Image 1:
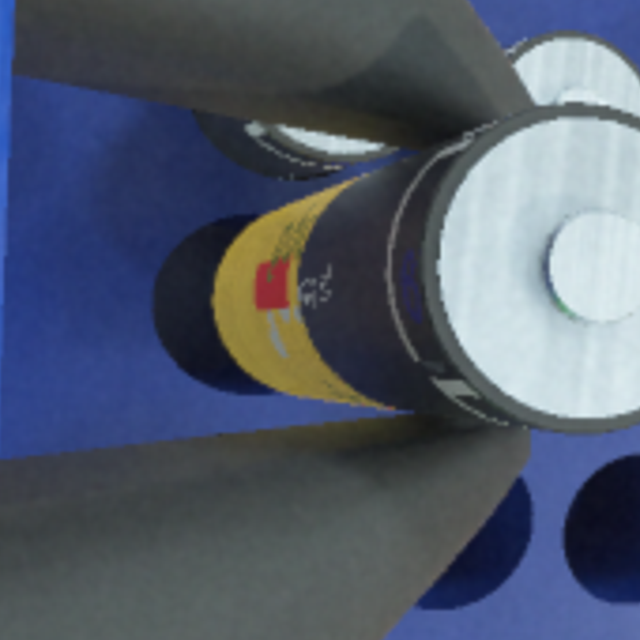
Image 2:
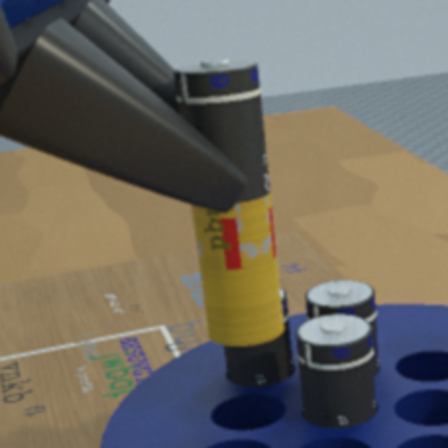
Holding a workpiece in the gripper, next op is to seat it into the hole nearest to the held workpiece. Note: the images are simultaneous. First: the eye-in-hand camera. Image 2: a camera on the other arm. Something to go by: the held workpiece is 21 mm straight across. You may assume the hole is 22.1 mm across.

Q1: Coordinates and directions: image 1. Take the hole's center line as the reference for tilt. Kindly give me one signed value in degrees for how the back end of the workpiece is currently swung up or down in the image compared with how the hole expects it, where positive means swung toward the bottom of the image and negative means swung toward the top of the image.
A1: -3°
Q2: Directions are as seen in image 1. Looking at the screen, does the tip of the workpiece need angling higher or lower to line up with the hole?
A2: Higher
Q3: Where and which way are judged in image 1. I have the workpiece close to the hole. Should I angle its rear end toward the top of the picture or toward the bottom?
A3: Bottom
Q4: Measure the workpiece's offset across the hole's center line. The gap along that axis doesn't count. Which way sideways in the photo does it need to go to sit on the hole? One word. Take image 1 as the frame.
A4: left
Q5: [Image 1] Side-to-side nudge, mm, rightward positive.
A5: -2 mm
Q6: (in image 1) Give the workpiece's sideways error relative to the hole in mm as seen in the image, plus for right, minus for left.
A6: +2 mm
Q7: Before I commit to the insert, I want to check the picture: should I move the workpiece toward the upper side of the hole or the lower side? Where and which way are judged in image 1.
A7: Move it toward the lower side in the picture.
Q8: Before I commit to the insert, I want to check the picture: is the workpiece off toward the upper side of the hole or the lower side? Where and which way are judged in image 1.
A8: It's off toward the upper side in the picture.
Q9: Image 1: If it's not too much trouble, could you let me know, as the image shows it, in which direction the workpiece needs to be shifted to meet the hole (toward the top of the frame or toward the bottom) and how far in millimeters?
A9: Toward the bottom of the frame, 1 mm
